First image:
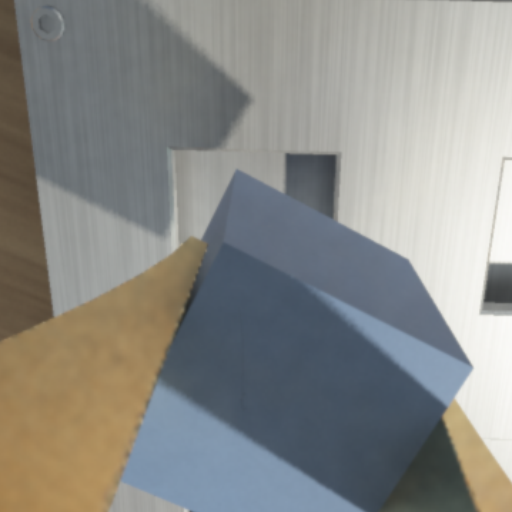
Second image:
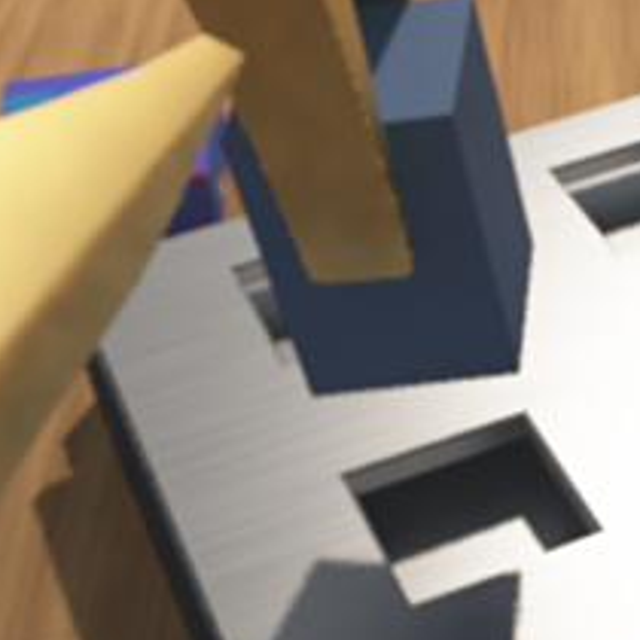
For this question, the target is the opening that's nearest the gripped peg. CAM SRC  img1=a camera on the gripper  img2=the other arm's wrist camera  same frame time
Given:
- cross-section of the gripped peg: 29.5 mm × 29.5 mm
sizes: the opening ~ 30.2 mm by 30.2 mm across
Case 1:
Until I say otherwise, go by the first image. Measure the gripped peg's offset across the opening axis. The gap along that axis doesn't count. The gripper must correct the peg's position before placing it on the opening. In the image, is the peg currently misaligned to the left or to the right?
To the right
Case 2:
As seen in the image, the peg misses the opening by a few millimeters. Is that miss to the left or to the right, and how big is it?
To the right, 5.4 mm
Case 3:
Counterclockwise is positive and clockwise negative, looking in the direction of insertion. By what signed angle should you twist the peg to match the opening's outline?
+26°
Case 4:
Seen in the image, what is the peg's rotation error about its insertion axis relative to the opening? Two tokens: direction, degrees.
clockwise 26
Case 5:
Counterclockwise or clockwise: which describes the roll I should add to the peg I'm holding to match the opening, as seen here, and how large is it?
Counterclockwise, 26°.
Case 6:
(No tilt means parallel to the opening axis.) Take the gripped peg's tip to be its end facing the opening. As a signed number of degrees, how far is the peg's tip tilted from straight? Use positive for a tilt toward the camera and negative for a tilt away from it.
-6°
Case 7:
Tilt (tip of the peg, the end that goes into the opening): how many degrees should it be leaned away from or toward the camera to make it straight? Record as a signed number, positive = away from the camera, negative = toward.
-6°
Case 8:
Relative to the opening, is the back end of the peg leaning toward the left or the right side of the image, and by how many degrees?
Toward the right side, 2 degrees
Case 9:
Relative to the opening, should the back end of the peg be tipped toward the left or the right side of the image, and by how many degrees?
Toward the left side, 2 degrees
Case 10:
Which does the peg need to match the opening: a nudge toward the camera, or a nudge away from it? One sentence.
It needs a nudge away from the camera.
